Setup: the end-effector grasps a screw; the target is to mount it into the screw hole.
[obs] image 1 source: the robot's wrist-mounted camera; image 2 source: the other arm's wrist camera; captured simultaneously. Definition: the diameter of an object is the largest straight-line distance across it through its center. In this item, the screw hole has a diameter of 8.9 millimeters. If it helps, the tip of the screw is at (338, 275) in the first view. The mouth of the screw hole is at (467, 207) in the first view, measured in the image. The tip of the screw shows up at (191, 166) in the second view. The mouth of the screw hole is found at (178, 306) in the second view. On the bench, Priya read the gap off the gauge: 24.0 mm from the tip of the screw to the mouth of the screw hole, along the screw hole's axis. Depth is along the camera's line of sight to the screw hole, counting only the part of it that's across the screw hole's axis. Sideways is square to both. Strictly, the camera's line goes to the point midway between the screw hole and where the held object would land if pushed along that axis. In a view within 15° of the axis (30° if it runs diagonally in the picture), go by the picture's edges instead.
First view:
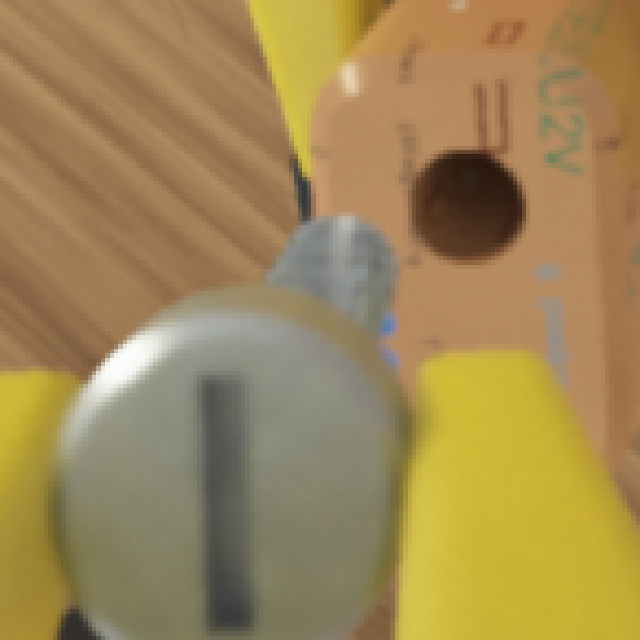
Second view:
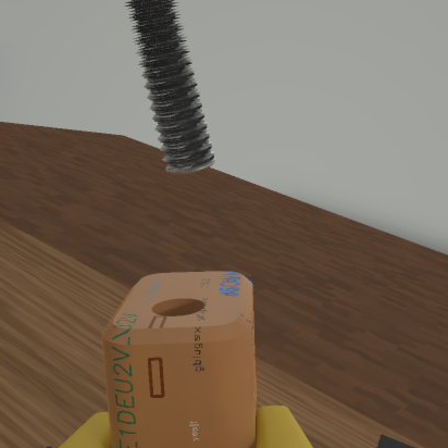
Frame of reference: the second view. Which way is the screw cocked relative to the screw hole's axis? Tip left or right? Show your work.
Tip at (191, 166)
20 mm back along its center line: (158, 32)
If it were straight, that would be at (184, 30)
The difference has a component of 25.5 px left
At about 7.05 px/mm, that's 25.5 / 7.05 = 3.6 mm
Its tail end leans asin(3.6 / 20) = 10° that way, so its tip points right
So: right
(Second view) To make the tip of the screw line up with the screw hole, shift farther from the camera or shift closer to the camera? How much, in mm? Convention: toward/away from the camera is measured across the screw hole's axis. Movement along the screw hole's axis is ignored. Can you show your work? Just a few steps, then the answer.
The second view: tip at (191, 166), screw hole at (178, 306)
The first view: tip at (338, 275), screw hole at (467, 207)
Let g be the gap along the axis, d the offset away from the second view's camera, and s the offset to the right in the second view
s ≈ 3.3 mm
In the second view it looks 21.2 mm out along the axis: 0.94 g + 0.33 d - 0.01 s = 21.2
In the first view it looks -5.3 mm across the axis (right is positive): 0.62 d - 0.78 s = -5.3
Solving: g = 24.1 mm, d = -4.4 mm
So: 4.4 mm farther
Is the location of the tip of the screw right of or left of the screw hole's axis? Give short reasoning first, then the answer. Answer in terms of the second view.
Tip at (191, 166), screw hole at (178, 306)
Gap along the axis ≈ 24.0 mm
Pushed straight in, it lands at (199, 314)
Its miss has a component of 20.2 px right
Scale that way ≈ 6.13 px/mm
Offset = 20.2 / 6.13 = 3.3 mm
So: right
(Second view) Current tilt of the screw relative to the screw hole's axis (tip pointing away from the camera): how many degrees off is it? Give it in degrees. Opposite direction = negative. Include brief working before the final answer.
If it were straight, the screw would be seen about 84° from end-on
It's seen about 75° from end-on
Its tail end leans 84 - 75 = 9° closer to the camera, so its tip points farther from the camera
So: 9
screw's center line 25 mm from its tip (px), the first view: (299, 354)
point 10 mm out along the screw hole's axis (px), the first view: (441, 255)
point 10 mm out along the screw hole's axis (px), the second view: (175, 249)
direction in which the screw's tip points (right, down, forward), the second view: [0.17, 0.91, 0.38]
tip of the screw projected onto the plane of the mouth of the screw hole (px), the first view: (413, 157)
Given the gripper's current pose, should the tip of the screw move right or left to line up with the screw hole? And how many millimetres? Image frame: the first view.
5.3 mm right
